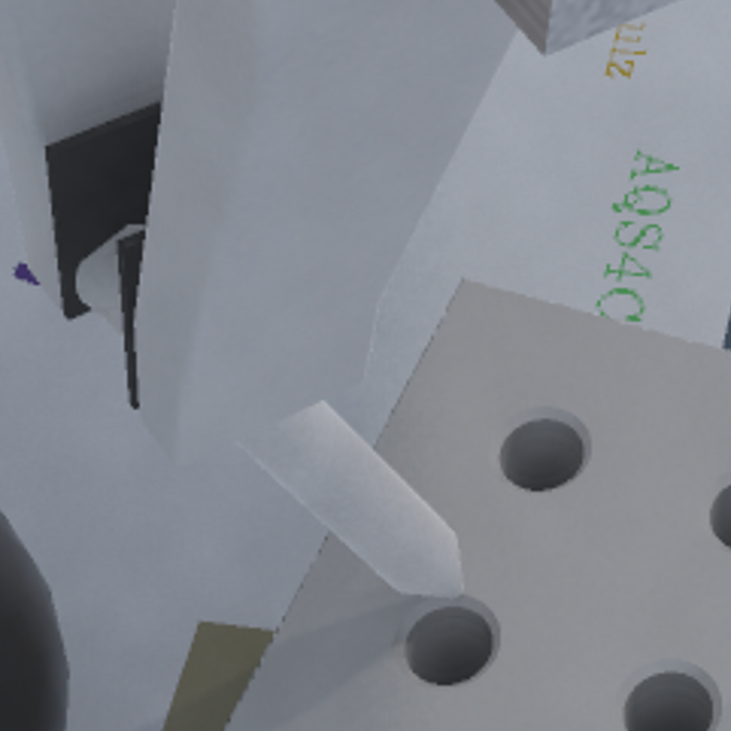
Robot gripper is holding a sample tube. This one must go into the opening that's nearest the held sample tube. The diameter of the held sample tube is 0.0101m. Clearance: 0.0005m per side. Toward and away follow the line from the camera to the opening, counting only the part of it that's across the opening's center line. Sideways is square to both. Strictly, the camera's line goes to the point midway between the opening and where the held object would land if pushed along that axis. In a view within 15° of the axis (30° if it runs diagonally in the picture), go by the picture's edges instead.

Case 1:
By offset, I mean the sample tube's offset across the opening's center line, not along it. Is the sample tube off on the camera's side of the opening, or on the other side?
the other side
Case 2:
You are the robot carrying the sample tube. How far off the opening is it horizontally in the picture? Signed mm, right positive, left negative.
+3 mm
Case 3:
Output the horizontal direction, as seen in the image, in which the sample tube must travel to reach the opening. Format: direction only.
left
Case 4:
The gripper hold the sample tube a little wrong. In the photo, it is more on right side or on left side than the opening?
Right side
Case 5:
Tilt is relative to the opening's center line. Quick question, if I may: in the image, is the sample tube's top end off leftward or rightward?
It is off 15° leftward.
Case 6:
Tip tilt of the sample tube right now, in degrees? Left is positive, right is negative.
-15°
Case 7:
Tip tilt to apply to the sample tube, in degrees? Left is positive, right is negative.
+15°
